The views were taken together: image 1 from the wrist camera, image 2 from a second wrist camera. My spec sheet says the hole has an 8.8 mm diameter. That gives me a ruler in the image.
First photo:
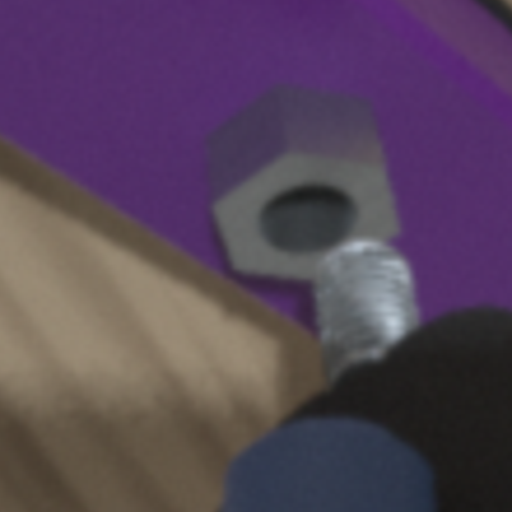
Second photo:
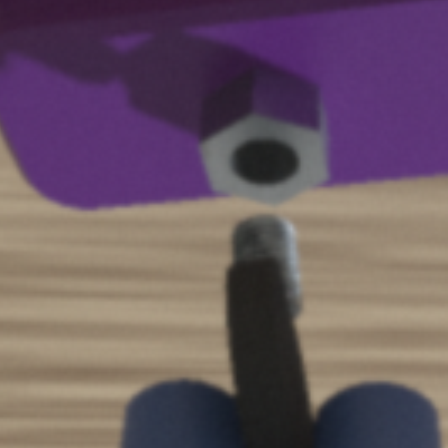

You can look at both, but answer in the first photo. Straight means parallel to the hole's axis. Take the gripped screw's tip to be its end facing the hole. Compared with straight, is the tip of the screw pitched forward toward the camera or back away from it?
The tip is pitched back away from the camera.
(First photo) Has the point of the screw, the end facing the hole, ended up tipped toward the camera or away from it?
Away from it
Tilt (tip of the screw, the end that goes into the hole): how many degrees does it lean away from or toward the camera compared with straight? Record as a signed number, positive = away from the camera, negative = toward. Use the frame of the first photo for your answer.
4°
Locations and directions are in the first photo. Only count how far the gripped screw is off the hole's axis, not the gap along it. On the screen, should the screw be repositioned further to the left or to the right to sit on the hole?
It should be repositioned further to the left.
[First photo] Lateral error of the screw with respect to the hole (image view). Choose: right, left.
Right
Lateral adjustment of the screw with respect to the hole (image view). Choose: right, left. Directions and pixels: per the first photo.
Left
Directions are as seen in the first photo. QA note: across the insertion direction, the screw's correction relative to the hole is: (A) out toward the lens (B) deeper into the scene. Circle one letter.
B
